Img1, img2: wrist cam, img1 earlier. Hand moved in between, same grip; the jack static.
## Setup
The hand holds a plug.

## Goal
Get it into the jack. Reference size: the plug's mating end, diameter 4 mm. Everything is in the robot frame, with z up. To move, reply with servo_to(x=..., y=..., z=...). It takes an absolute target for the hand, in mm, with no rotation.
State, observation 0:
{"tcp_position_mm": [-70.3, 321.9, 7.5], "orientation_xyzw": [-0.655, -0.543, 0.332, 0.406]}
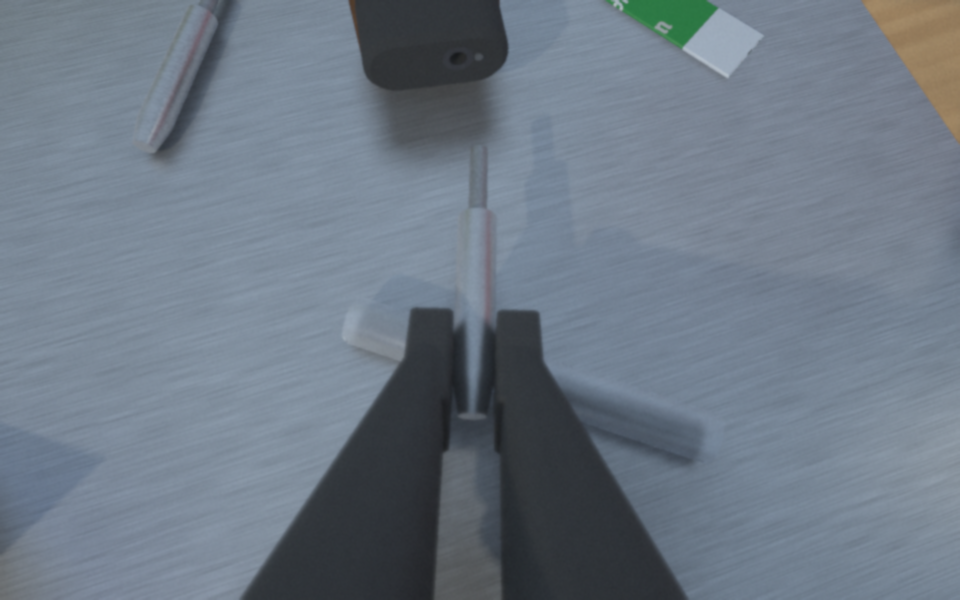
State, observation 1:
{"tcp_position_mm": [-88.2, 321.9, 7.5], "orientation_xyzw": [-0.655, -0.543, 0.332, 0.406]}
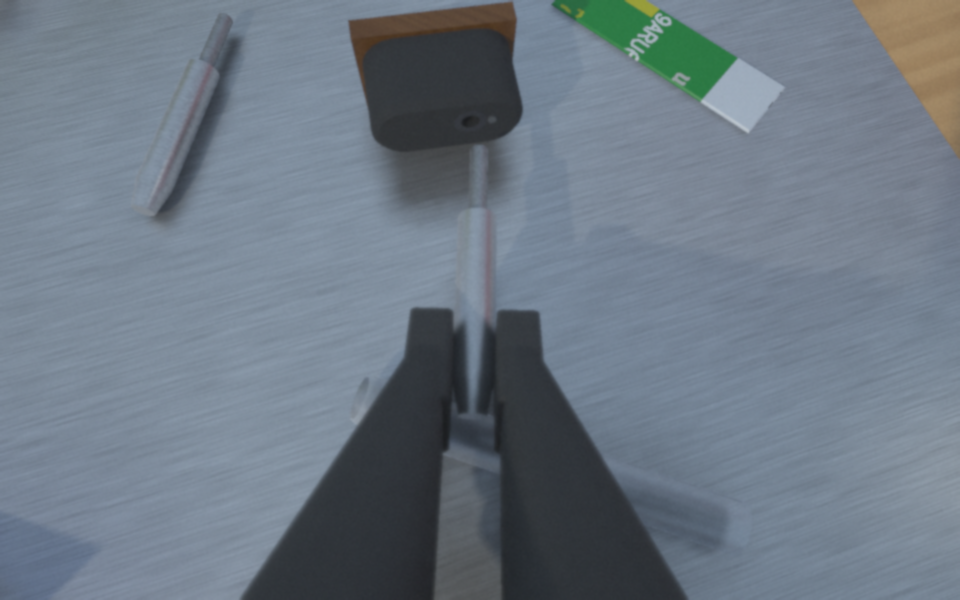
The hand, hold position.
servo_to(x=-88.2, y=321.9, z=7.5)
